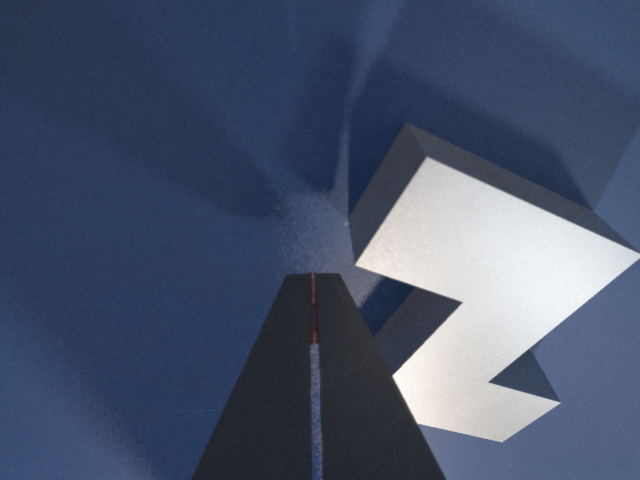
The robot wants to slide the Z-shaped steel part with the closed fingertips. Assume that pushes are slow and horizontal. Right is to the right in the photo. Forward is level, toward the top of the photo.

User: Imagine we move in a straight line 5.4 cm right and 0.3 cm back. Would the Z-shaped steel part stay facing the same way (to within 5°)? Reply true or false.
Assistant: false

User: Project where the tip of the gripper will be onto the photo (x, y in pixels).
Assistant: (525, 284)
